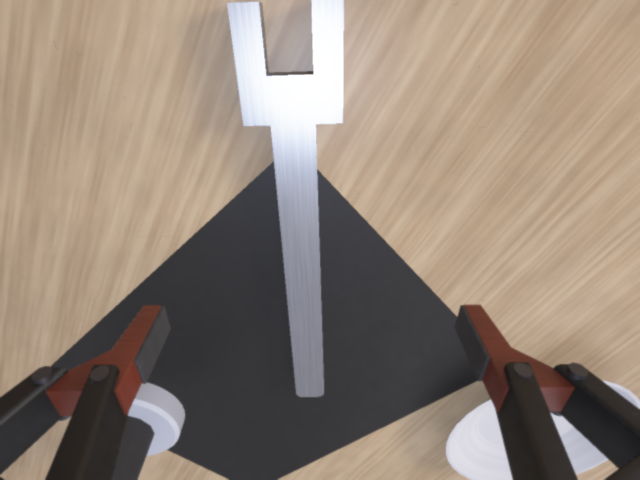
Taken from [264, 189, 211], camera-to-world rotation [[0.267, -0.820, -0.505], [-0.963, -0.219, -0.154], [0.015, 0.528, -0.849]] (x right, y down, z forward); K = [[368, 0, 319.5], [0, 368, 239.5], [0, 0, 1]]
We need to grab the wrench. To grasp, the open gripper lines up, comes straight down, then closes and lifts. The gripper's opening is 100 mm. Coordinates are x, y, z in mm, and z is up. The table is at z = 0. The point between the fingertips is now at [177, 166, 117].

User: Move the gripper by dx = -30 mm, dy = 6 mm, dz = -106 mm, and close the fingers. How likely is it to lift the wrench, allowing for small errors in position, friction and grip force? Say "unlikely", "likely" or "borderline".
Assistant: likely
